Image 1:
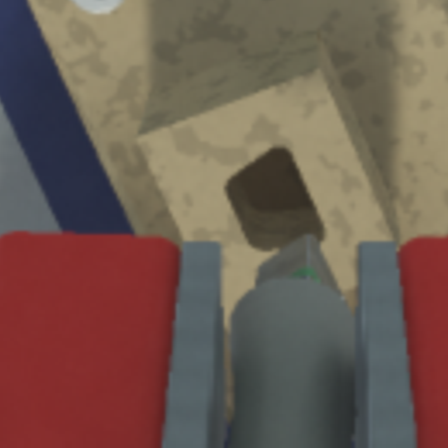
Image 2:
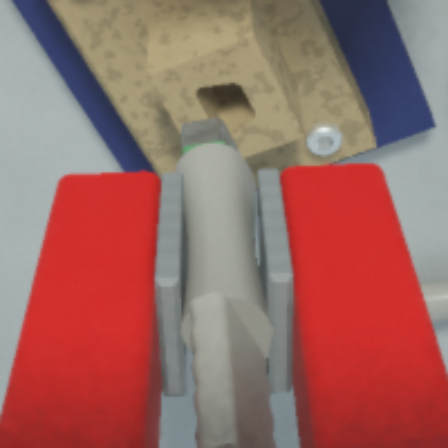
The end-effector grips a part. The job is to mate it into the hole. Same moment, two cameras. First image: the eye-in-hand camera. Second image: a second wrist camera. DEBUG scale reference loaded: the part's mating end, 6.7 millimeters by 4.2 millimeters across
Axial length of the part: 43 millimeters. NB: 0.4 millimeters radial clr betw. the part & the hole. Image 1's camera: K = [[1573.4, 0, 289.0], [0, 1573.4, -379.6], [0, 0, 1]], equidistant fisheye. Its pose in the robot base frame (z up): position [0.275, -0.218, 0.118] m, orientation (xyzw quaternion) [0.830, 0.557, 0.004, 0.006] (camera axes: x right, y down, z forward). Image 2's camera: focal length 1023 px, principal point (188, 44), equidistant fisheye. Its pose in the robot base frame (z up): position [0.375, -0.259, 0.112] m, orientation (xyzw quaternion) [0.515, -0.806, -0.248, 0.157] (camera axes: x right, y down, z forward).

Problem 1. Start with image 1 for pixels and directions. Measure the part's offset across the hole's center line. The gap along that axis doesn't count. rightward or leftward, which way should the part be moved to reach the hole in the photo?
leftward
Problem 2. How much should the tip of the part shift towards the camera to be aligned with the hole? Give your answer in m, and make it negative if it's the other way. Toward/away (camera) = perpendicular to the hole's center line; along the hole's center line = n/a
0.0020
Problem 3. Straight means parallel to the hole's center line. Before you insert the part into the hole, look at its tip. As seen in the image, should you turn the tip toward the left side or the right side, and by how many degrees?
The left side, 2.1 degrees
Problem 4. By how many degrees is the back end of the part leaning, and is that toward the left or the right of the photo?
2.1°, toward the left.
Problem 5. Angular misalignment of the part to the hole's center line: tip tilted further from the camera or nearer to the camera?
Nearer
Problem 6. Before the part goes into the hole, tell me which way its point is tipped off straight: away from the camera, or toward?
Toward
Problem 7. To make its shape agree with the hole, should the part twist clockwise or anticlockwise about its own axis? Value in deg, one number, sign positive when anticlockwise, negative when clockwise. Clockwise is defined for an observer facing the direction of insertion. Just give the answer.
-0.2
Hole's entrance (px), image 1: (272, 205)
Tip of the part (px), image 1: (301, 285)
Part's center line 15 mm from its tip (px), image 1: (293, 424)
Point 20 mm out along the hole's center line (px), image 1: (268, 344)
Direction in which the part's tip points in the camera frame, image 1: [0.04, -0.10, 0.99]
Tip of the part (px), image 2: (211, 140)
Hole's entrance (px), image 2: (227, 107)
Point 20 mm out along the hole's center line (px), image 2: (233, 235)
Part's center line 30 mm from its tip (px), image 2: (230, 354)
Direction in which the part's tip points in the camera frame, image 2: [-0.03, -0.49, 0.87]
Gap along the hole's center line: 0.0081 m
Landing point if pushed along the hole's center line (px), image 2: (210, 93)
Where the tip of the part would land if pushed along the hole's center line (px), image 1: (300, 233)
